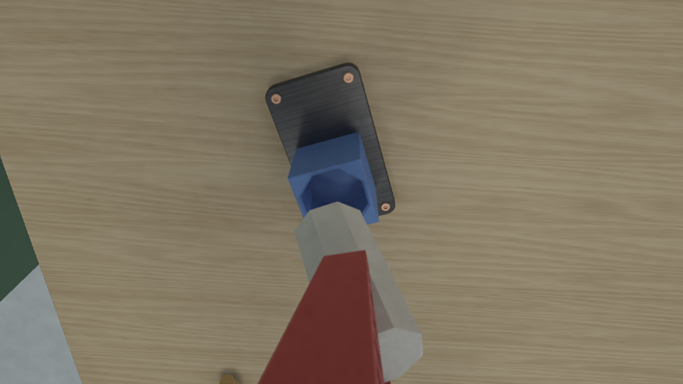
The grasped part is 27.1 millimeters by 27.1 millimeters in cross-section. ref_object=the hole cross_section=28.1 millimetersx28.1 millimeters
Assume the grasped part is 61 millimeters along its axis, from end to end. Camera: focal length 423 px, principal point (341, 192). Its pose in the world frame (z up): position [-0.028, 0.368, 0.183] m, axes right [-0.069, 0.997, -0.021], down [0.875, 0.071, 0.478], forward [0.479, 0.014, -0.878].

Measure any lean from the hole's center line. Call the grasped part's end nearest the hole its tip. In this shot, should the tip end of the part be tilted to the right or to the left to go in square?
It should be tilted to the right.
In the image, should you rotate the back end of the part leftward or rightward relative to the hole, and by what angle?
Leftward, 18°
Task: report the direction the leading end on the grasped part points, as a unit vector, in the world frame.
[-0.13, -0.31, -0.94]
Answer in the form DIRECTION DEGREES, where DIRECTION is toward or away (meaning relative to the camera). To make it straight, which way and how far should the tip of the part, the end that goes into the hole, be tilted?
away 8
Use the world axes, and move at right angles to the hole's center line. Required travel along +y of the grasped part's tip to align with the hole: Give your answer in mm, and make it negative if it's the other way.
1
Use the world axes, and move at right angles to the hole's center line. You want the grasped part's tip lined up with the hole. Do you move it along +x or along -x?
-x
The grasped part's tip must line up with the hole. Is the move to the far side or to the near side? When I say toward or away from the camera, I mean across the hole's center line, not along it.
near side
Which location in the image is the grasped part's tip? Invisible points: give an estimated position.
(329, 228)
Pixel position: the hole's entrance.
(334, 201)
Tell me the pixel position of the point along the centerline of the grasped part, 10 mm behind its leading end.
(335, 245)
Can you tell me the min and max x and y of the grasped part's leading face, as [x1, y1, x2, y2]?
[297, 203, 359, 252]
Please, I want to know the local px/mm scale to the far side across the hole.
1.9
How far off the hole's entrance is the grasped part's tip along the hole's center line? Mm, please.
20 mm
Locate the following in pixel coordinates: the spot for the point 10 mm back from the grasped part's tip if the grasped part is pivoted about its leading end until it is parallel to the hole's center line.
(327, 243)
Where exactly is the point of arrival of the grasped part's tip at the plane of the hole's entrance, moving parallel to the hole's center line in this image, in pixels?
(331, 203)
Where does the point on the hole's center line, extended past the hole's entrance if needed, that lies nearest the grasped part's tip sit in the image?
(332, 226)
